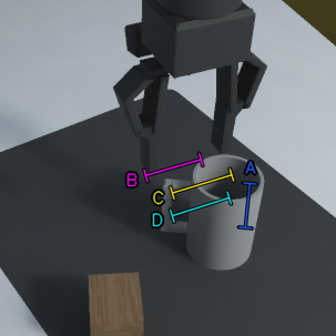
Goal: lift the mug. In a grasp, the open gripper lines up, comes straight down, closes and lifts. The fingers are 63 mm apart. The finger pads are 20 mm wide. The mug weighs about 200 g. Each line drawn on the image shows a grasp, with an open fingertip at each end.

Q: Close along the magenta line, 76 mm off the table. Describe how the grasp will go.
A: The fingers miss it, and close on air.
